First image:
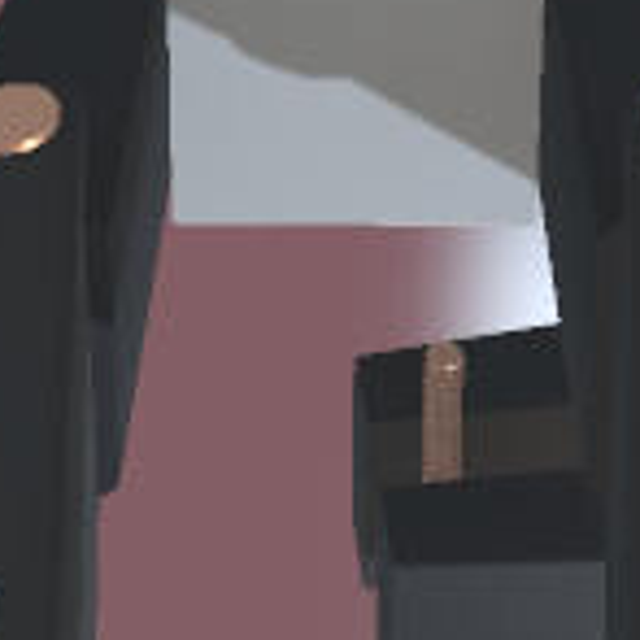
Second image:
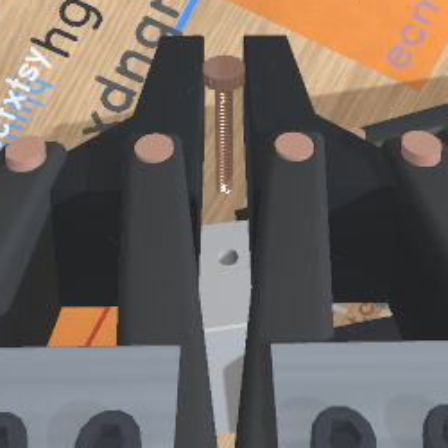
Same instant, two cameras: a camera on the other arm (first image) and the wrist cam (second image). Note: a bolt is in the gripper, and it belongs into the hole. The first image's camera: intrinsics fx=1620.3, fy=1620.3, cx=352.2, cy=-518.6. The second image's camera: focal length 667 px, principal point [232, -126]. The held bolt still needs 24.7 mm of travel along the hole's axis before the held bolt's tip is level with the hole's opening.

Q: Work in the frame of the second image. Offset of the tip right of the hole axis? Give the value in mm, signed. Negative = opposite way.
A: -0.5

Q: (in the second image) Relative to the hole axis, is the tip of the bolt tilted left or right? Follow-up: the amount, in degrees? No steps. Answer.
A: 0 degrees

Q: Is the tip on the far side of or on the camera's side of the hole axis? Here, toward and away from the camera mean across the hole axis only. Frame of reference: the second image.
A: Camera's side
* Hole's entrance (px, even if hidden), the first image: [317, 82]
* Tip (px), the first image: [444, 353]
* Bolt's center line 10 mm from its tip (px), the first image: [442, 462]
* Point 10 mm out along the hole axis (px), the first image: [316, 202]
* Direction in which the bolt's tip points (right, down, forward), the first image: [0.01, -0.98, -0.21]
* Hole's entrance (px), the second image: [227, 257]
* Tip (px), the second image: [224, 187]
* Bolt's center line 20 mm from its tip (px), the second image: [223, 82]
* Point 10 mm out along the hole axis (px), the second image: [227, 214]
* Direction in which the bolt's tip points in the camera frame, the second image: [0.00, 0.96, 0.27]
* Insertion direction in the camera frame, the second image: [0.00, 0.96, 0.27]
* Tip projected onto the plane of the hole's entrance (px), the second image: [225, 304]
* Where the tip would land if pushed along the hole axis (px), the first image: [450, 68]
